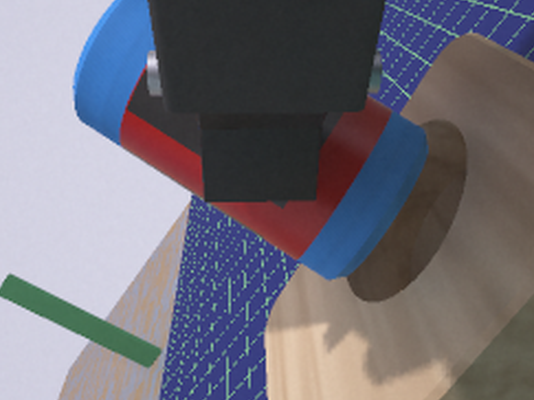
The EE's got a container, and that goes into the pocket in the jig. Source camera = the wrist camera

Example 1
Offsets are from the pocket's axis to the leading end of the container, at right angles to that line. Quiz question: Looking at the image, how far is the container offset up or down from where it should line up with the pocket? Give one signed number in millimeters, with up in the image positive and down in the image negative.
-1.6 mm
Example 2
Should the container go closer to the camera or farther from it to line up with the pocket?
Farther
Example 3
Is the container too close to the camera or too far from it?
Too close
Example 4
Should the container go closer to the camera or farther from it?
Farther
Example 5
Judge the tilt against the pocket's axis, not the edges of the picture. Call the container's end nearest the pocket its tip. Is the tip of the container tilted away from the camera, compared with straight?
No
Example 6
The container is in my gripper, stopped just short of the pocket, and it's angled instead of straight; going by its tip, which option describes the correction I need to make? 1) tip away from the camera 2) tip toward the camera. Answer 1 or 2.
1
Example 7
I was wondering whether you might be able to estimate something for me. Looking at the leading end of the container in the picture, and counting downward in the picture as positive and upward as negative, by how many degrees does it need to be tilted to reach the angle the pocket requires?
-7°
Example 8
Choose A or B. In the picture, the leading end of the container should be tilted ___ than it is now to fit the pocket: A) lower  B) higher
B
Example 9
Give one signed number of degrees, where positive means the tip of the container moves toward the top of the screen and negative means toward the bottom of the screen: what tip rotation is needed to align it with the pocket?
7
